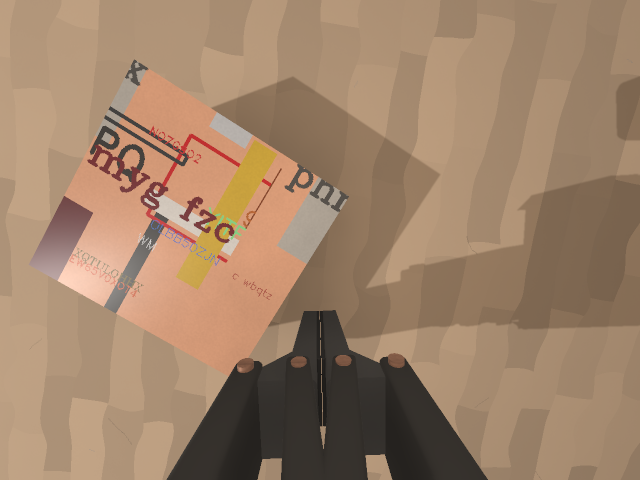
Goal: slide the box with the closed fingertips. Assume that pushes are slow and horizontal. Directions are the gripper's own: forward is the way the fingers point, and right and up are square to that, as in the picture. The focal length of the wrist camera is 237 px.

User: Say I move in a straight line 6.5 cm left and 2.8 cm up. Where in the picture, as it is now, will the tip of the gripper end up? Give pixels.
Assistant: (177, 281)

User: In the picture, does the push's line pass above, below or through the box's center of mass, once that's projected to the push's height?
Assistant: Below it

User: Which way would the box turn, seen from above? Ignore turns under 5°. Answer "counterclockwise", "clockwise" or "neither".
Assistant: clockwise

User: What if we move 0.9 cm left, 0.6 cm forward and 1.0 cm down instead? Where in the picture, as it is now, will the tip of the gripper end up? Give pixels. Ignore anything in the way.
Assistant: (302, 348)
